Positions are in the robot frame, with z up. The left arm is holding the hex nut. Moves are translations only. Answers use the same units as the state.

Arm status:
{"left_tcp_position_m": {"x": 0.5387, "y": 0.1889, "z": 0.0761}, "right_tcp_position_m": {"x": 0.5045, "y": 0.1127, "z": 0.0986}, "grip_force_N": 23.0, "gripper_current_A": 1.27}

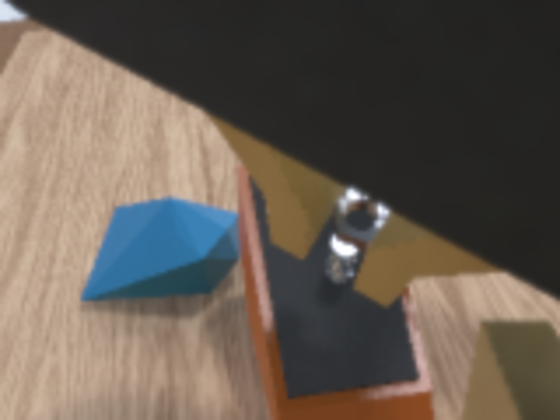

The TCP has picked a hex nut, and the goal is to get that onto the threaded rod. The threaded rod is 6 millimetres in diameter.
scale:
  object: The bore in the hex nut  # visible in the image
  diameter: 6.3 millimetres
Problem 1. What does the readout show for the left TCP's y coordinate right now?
0.1889 m
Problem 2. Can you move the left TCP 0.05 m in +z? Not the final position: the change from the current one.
{"x": 0.0000, "y": 0.0000, "z": 0.0500}
